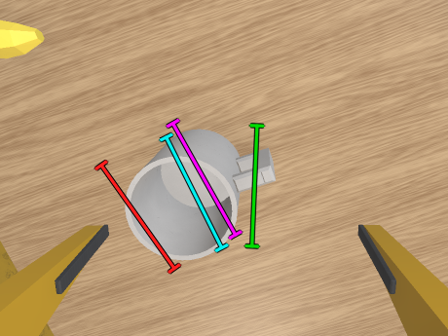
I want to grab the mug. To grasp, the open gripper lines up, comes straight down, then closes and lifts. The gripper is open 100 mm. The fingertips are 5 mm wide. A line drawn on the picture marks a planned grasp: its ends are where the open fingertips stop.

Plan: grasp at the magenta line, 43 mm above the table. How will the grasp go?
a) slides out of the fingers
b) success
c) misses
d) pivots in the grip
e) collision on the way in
b
